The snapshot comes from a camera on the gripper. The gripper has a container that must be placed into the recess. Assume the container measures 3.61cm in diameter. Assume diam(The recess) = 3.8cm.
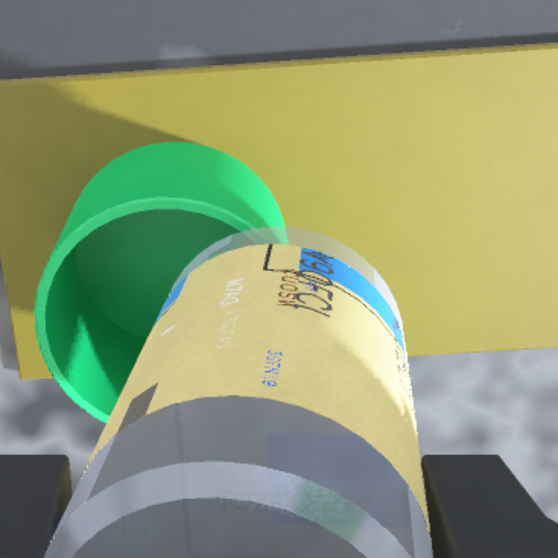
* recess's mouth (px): (168, 324)
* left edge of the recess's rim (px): (45, 326)
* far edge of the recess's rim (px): (172, 430)
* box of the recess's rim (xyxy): [45, 209, 290, 430]
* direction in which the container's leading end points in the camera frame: [0.14, -0.30, 0.94]
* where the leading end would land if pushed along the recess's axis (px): (280, 326)
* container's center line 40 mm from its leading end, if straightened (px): (307, 505)

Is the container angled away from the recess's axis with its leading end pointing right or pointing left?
right

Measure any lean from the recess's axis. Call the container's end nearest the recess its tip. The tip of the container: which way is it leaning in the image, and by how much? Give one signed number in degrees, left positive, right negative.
-8°

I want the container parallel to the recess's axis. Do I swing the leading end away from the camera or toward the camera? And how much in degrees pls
toward, 1 degree

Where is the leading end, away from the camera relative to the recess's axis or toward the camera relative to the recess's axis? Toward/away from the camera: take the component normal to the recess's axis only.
away

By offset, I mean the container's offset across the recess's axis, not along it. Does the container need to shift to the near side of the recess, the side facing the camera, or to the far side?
near
